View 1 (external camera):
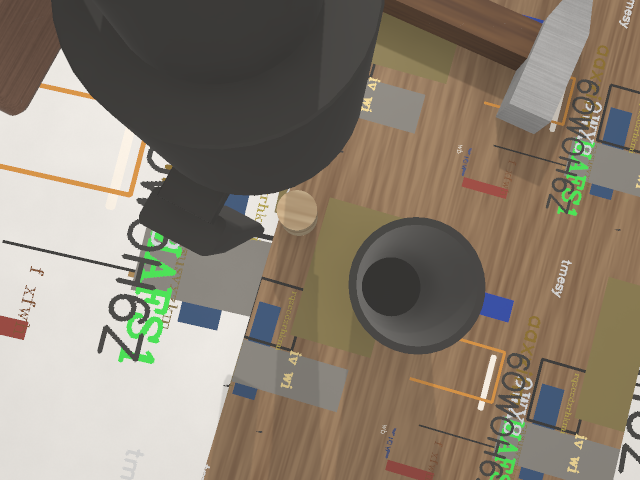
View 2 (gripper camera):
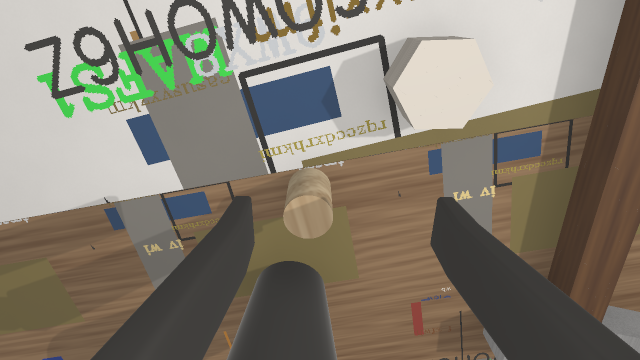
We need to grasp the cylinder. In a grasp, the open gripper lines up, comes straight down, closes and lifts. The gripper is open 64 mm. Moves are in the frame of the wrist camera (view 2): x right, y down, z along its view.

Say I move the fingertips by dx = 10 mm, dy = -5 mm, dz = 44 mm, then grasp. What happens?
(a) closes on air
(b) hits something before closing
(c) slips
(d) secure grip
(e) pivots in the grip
b

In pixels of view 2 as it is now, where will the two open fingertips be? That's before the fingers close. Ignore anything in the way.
[292, 200] and [425, 201]

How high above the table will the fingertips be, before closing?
21 mm

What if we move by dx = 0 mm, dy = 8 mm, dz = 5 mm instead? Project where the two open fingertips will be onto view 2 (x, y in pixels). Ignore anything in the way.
[254, 241] and [428, 242]

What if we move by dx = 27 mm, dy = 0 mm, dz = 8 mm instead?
[327, 219] and [497, 220]

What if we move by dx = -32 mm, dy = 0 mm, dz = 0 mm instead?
[162, 221] and [343, 222]

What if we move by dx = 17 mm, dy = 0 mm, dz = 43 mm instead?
[306, 211] and [441, 211]

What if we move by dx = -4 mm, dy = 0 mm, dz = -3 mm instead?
[239, 222] and [424, 223]

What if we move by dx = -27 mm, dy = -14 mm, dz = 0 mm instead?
[176, 182] and [357, 183]

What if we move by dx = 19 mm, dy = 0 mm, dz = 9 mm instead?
[307, 218] and [475, 219]

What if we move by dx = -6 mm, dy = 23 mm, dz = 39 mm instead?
[255, 262] and [393, 262]
